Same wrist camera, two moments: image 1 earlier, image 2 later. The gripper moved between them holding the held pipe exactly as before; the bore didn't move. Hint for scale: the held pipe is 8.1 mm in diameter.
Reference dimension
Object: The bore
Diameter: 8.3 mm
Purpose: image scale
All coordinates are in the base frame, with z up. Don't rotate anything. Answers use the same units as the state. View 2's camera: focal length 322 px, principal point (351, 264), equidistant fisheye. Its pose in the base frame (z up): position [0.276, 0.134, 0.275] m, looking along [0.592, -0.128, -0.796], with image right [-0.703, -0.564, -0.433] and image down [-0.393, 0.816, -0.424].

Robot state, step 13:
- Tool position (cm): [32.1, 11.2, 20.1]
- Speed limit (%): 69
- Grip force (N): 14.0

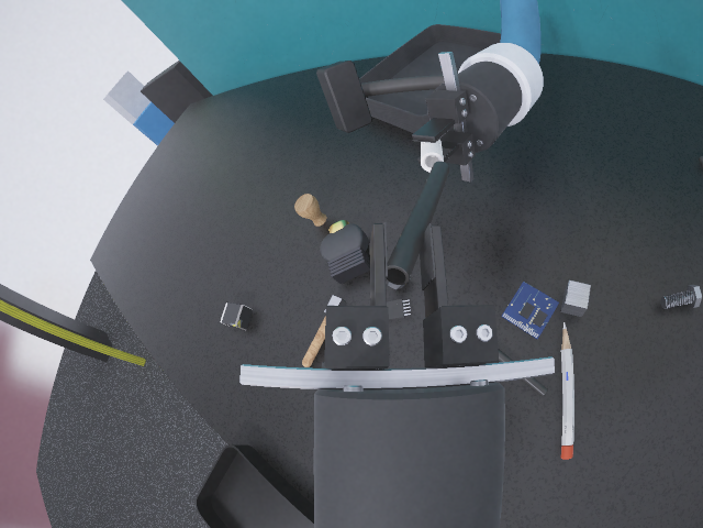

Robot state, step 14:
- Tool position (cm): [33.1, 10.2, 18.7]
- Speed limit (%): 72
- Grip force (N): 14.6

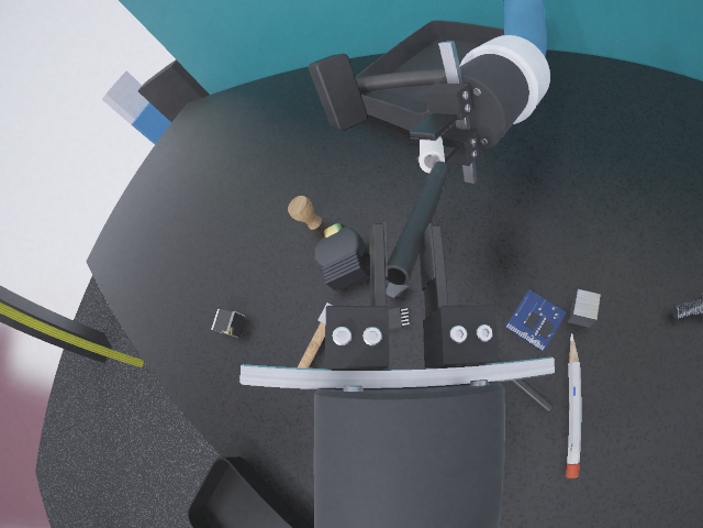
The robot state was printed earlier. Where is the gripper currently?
[33.1, 10.2, 18.7]

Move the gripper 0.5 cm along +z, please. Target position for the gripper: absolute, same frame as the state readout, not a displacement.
[33.1, 10.2, 19.2]

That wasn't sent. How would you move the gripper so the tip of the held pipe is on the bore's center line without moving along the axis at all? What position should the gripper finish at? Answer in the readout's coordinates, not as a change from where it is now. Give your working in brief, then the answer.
Now at [33.1, 10.2, 18.7]
Move by [0.3, 0.3, -0.3]
x: 33.1 + 0.3 = 33.4
y: 10.2 + 0.3 = 10.5
z: 18.7 - 0.3 = 18.4
=> [33.4, 10.5, 18.4]

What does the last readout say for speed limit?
72%
